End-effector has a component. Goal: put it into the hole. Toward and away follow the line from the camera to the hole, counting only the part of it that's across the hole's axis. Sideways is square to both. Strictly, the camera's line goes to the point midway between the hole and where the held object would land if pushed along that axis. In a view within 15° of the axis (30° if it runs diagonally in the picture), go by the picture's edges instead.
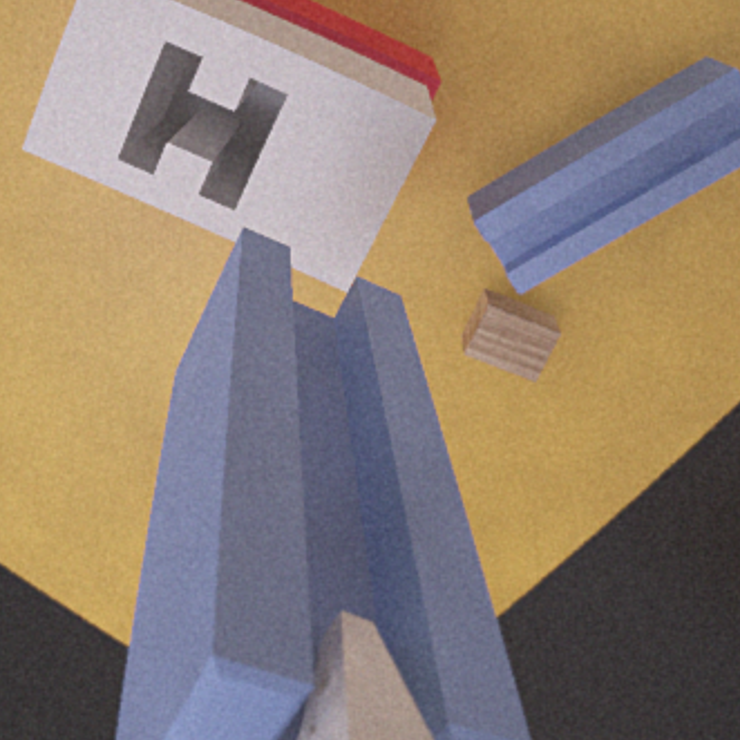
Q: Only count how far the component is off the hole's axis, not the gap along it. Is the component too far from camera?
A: Yes
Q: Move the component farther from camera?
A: No
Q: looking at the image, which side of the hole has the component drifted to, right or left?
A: right
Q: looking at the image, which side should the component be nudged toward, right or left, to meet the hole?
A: left
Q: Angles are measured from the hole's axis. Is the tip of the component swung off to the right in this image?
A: No.
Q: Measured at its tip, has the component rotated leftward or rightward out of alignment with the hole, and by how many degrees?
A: Leftward, 6.5°
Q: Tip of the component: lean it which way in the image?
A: Right
